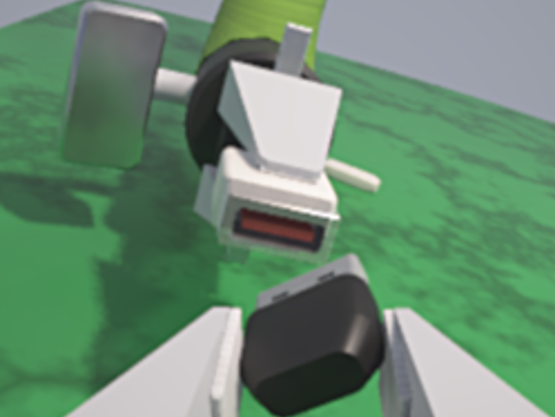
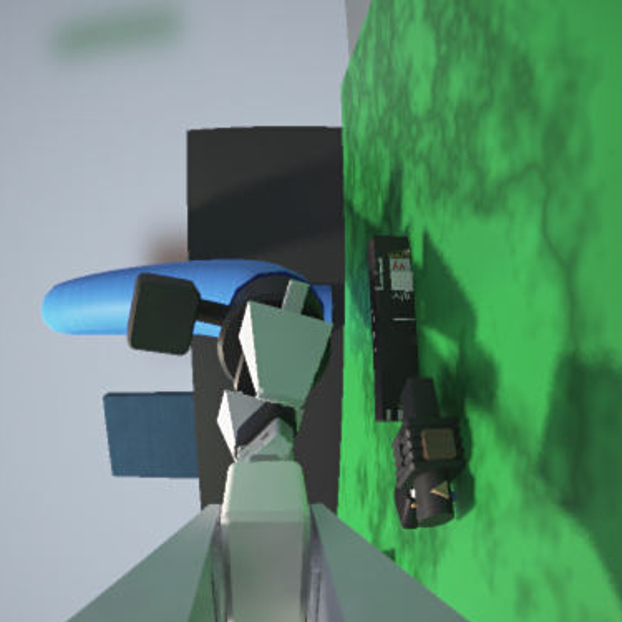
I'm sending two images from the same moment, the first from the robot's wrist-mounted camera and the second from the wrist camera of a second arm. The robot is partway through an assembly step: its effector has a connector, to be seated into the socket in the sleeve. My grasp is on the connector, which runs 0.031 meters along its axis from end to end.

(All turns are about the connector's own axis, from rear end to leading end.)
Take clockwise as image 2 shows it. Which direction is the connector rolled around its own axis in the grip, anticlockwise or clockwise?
Clockwise
